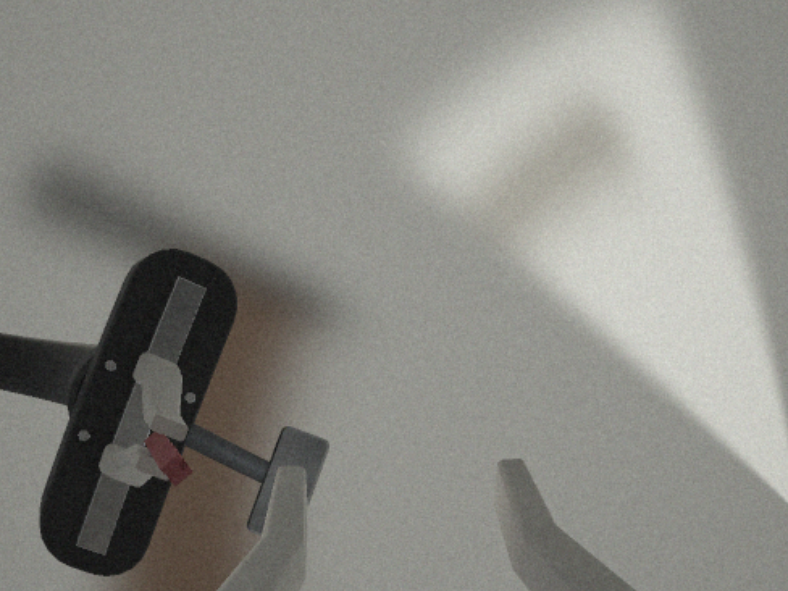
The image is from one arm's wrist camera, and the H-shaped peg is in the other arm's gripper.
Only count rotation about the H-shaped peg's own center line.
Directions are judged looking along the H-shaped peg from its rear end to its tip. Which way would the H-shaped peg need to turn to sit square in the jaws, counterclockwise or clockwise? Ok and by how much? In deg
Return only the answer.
29.3 degrees clockwise
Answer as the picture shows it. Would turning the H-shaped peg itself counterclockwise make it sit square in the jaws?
yes
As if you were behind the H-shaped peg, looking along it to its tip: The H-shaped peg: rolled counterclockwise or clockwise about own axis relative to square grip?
counterclockwise
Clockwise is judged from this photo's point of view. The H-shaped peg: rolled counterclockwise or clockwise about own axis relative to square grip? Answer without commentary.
clockwise
